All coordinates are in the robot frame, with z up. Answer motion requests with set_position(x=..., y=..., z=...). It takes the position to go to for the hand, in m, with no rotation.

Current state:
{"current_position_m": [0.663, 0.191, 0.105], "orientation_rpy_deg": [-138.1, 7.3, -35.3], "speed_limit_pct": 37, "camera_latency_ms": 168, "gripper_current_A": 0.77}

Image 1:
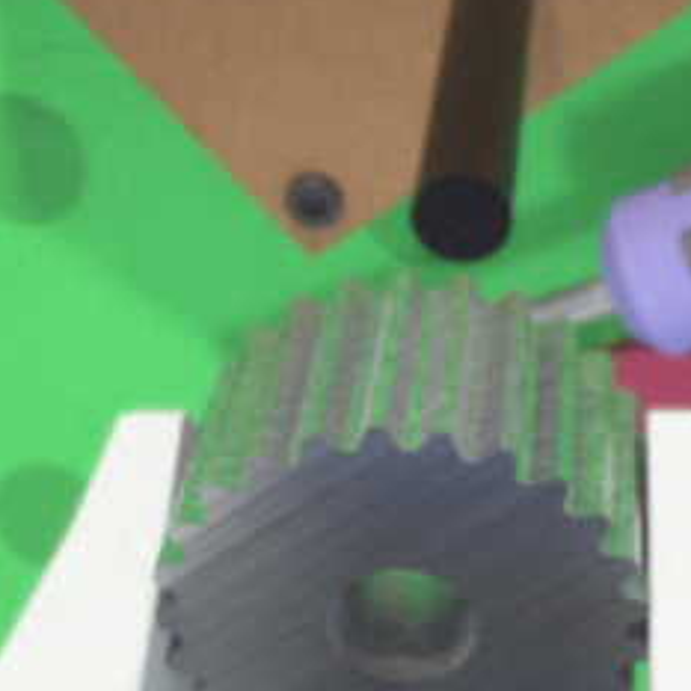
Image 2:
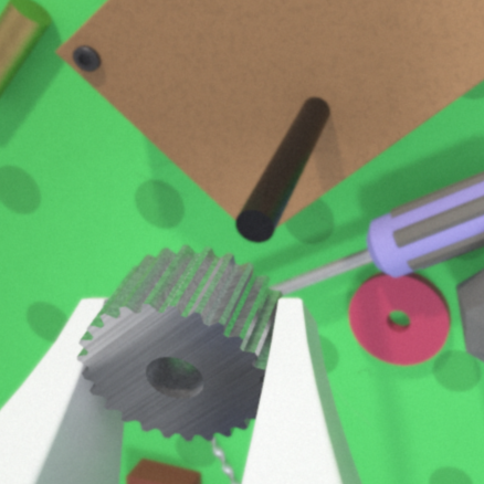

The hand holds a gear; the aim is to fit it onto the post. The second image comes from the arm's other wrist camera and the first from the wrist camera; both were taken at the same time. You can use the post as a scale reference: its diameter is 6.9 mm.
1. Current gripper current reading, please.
0.77 A
